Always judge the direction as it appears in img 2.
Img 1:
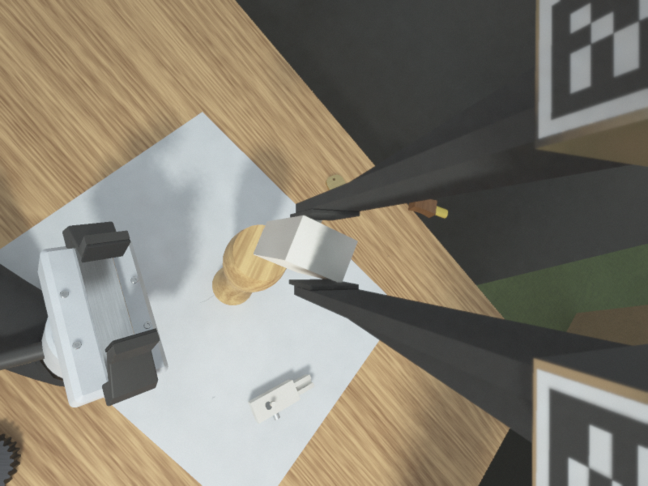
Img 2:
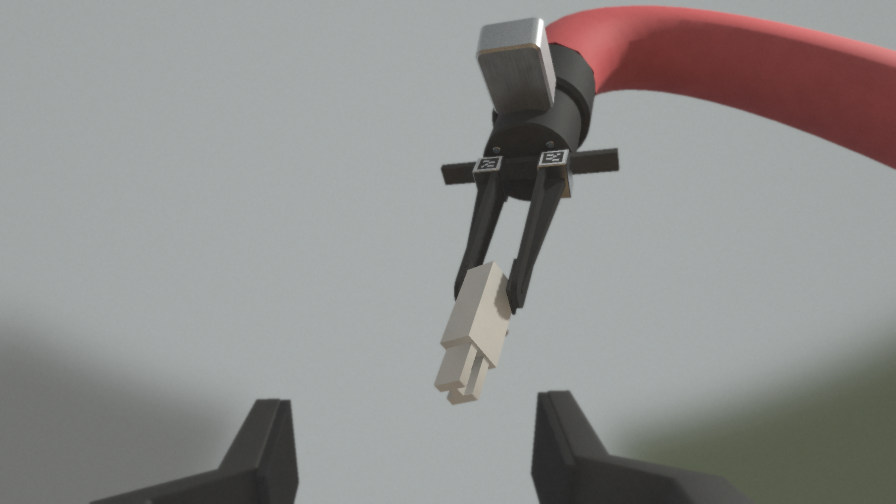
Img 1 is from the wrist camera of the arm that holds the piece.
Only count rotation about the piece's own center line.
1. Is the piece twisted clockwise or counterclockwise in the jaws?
Counterclockwise

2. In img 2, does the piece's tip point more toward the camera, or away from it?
Toward

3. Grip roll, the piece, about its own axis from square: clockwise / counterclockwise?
Counterclockwise
